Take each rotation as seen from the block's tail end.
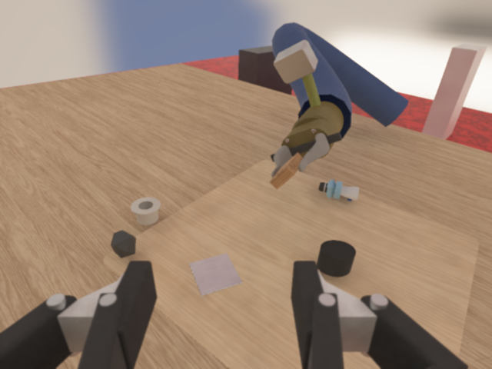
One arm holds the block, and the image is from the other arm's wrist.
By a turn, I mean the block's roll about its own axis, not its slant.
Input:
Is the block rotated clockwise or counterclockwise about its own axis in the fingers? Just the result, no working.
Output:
Clockwise
